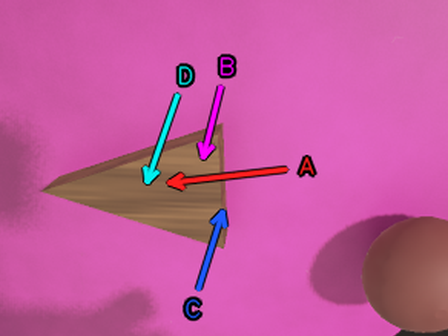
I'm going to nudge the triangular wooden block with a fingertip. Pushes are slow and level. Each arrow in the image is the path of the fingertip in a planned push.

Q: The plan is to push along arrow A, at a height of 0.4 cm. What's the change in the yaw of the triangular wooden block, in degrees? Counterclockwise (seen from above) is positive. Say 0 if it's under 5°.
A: 0
